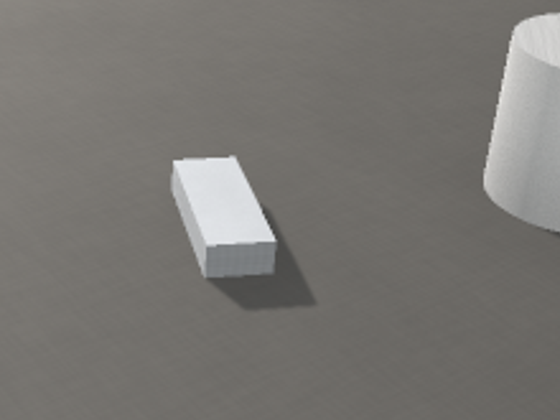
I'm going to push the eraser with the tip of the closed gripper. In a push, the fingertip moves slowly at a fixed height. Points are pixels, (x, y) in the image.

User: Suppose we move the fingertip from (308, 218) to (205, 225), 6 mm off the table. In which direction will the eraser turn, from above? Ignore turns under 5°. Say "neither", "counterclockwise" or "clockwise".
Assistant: clockwise
